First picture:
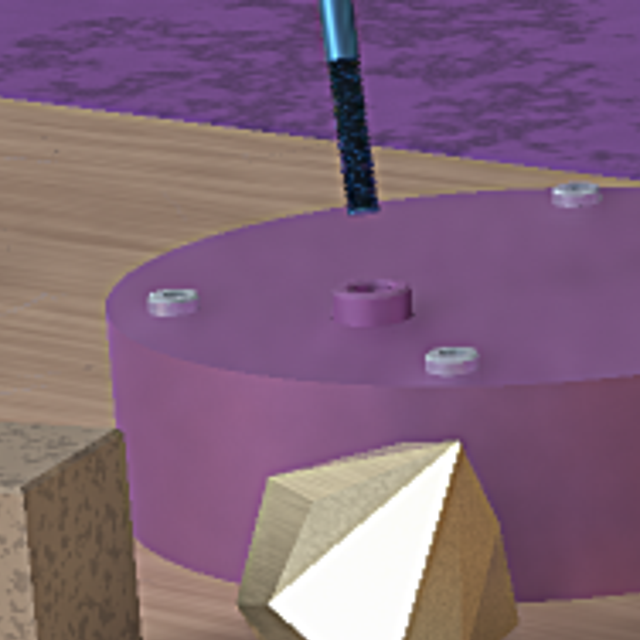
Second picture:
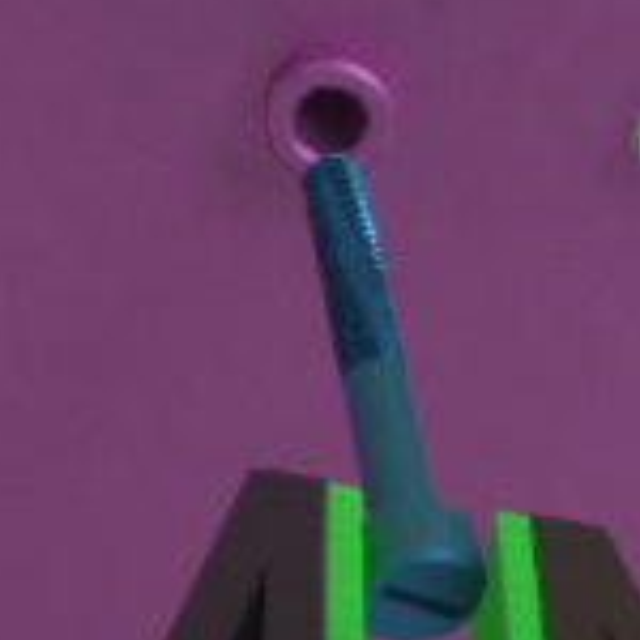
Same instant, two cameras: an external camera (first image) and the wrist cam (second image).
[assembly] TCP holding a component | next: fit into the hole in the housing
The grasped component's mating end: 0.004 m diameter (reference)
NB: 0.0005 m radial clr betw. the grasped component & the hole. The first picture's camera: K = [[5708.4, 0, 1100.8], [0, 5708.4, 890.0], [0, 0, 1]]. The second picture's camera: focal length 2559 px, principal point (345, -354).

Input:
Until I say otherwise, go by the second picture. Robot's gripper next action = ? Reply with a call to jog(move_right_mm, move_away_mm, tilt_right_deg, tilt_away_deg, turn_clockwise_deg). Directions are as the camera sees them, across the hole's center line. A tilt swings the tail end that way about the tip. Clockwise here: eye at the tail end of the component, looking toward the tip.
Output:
jog(-0.1, 0.3, -9, -18, 0)
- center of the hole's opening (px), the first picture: (370, 286)
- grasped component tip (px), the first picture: (363, 213)
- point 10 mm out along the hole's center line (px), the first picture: (364, 198)
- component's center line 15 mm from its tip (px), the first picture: (346, 80)
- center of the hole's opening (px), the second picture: (329, 124)
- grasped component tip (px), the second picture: (330, 175)
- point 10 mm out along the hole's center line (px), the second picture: (328, 190)
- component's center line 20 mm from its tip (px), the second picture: (381, 417)
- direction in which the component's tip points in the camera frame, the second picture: [-0.15, -0.53, 0.84]
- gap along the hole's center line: 8.4 mm
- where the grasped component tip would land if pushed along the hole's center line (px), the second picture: (331, 120)
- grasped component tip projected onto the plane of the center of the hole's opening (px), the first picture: (369, 286)
